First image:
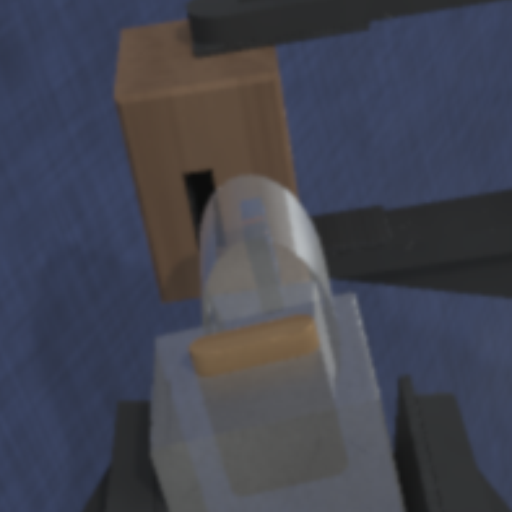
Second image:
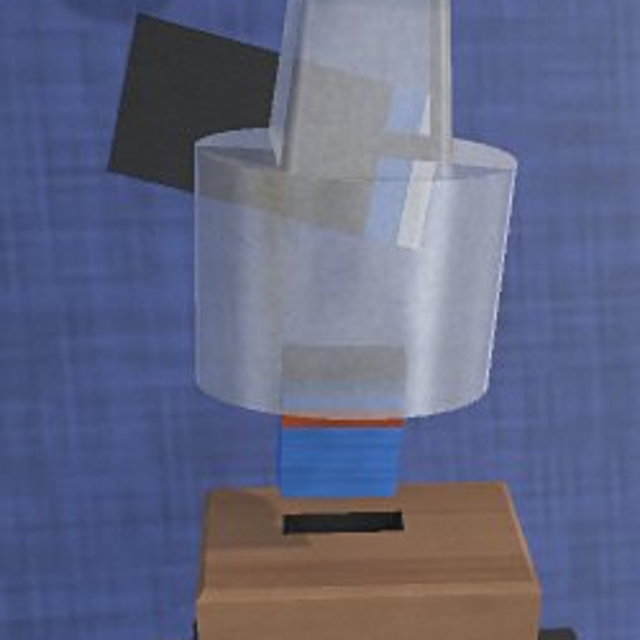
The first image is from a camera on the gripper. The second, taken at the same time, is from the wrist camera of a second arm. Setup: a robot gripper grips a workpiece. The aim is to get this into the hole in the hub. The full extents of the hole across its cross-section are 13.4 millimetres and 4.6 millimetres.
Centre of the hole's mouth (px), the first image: (205, 210)
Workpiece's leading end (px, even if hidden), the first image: (259, 233)
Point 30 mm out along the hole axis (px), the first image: (206, 310)
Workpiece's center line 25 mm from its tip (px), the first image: (268, 309)
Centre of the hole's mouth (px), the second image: (343, 522)
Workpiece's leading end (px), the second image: (335, 490)
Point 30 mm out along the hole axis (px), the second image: (341, 252)
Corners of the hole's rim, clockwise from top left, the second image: (282, 514), (401, 511), (404, 531), (283, 534)
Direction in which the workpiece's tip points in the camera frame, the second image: [-0.07, 0.81, 0.58]
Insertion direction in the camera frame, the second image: [0.00, 0.82, 0.57]
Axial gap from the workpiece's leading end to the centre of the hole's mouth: 8.1 mm
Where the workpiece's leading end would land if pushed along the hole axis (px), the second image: (336, 559)
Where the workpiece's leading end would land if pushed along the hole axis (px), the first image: (257, 208)
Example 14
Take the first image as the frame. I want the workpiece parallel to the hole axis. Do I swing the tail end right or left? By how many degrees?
0.7 degrees left
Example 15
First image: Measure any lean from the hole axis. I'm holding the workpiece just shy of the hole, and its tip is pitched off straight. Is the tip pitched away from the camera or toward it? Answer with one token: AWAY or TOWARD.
AWAY
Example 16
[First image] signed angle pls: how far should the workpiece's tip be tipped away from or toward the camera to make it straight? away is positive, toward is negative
-4.0°
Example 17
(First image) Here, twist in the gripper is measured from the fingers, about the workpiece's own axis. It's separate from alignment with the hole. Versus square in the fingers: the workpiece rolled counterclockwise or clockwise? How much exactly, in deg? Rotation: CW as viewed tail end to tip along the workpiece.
13.0 degrees counterclockwise
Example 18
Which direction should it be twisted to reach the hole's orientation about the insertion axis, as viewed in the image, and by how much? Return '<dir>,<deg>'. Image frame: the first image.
clockwise,4.4
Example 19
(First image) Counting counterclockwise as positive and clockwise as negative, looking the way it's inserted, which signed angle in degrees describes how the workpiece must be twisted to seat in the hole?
-4.4°
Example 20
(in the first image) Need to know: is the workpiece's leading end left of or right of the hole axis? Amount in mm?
8.1 mm right
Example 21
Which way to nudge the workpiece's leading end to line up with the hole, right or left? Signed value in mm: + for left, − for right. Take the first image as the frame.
8.1
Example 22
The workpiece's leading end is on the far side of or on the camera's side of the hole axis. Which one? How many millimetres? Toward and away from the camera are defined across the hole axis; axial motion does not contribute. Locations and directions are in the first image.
0.1 mm to the far side
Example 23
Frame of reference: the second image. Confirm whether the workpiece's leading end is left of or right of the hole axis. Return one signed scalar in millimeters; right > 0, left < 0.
-0.7
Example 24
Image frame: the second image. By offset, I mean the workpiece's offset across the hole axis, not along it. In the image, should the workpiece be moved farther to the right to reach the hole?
Yes
